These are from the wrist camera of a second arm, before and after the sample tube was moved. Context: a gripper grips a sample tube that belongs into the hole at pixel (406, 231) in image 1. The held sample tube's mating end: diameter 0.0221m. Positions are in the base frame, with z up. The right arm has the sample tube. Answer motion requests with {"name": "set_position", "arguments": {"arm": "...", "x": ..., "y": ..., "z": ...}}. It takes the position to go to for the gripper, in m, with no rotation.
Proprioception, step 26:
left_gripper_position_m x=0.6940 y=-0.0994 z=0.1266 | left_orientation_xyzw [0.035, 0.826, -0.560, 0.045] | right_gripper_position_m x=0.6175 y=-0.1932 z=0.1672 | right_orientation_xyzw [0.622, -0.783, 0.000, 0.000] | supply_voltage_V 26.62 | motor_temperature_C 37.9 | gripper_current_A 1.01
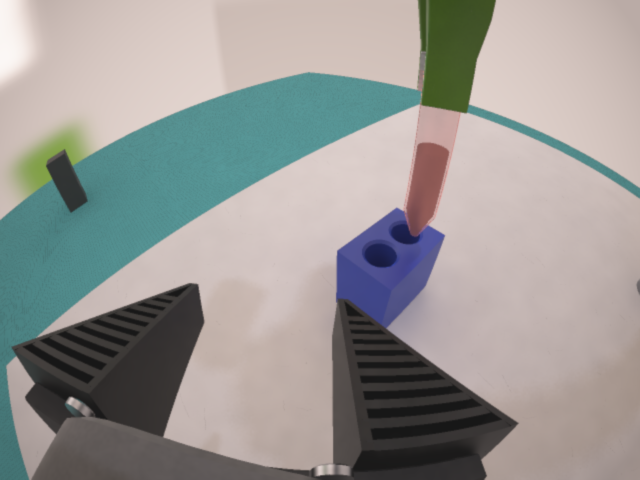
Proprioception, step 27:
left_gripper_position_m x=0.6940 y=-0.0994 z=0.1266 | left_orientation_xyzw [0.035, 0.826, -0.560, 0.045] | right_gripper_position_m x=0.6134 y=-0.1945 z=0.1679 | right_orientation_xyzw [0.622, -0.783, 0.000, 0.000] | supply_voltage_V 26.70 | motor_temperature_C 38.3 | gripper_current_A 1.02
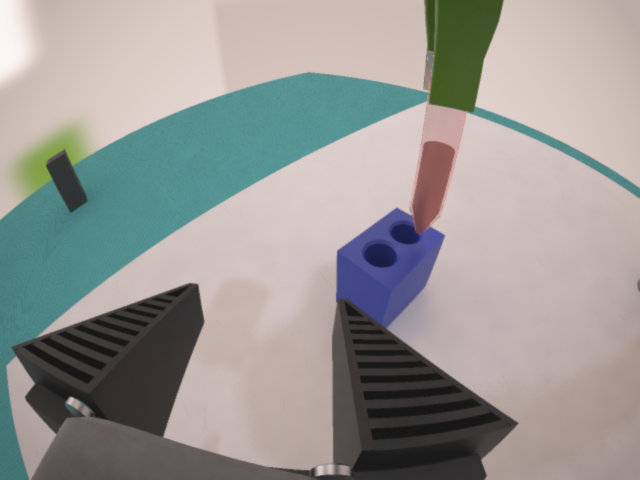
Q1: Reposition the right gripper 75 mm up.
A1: {"name": "set_position", "arguments": {"arm": "right", "x": 0.6134, "y": -0.1945, "z": 0.2429}}
